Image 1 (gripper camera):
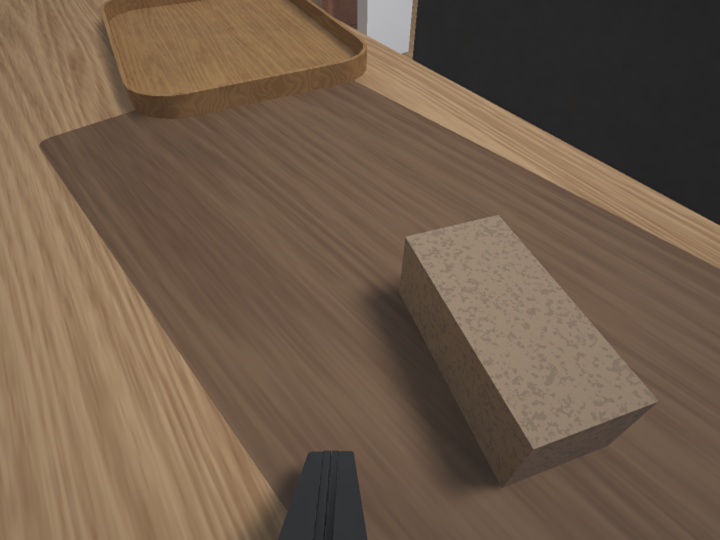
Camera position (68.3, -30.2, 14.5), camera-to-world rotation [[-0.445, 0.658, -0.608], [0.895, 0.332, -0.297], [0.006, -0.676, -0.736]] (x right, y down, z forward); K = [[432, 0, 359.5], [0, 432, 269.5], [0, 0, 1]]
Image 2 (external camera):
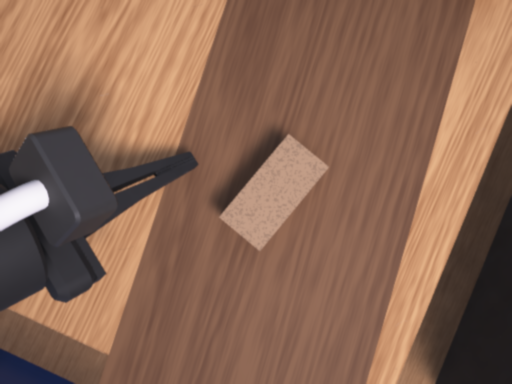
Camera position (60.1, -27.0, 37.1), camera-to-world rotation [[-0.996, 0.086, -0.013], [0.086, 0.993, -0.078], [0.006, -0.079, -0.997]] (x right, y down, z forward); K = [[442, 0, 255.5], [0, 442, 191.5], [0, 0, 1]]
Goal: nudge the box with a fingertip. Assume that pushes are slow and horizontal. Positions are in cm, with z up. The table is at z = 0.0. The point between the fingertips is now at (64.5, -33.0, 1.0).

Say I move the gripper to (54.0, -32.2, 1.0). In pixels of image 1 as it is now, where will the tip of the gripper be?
(461, 247)

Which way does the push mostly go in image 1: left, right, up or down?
up

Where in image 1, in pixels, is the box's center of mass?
(499, 334)

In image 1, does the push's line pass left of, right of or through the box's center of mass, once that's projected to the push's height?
Left of it

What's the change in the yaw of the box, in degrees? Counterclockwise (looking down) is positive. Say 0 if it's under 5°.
-22
